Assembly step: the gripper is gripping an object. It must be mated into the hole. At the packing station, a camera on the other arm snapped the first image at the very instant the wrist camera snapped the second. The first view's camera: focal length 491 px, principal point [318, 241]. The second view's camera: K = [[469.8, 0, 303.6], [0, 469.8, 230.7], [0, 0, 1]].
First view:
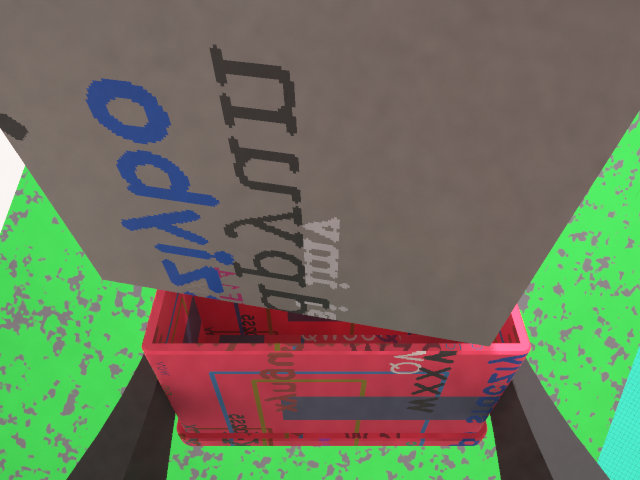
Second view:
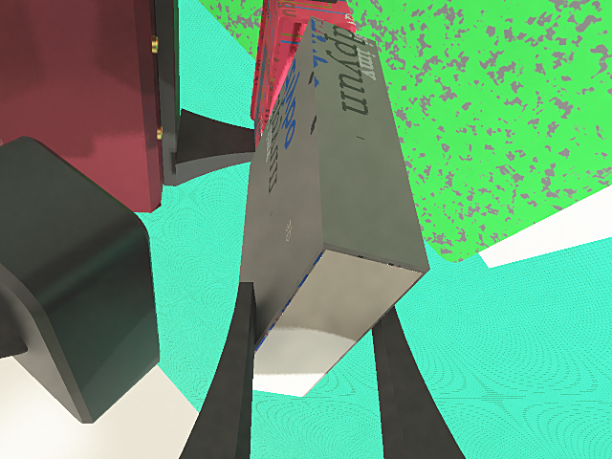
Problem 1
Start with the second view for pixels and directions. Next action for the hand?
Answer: Swing the object's back end 5° right and 2° farther from the camera, pivoting on its leading end. Twist it 11° counterclockwise, as seen from its back end. Move the object 1.6 mm left and 5.5 mm farther from the camera. Then slide it straight in.
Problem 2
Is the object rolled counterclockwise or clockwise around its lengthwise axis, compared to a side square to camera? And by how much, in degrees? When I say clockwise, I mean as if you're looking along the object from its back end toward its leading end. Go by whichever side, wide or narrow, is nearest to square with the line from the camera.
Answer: 23° clockwise
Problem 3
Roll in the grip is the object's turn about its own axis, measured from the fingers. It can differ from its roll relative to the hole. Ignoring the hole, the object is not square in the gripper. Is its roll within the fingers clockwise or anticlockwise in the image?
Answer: Clockwise
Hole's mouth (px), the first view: [334, 290]
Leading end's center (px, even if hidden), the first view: [301, 257]
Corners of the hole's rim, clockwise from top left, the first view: [177, 245], [489, 245], [520, 343], [151, 343]
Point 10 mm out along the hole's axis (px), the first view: [336, 253]
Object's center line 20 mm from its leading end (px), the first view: [295, 170]
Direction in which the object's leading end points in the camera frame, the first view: [0.01, 0.60, 0.80]
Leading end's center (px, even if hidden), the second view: [305, 109]
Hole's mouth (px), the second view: [300, 107]
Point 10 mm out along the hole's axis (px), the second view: [303, 124]
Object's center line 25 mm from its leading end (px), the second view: [307, 157]
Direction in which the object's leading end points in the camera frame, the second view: [-0.01, -0.75, 0.66]
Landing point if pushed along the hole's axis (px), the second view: [302, 93]
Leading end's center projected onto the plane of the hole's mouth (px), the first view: [302, 291]
